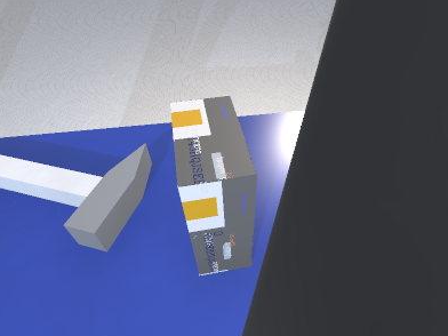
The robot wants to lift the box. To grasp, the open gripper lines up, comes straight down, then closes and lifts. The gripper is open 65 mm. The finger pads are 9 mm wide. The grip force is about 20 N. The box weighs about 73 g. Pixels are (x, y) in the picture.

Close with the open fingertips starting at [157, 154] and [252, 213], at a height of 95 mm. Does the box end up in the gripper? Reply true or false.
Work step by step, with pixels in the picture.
Way in: clear.
The fingers overlap it by 3 mm from their tips.
They only catch its edge, so the first finger pushes it aside.
Answer: false
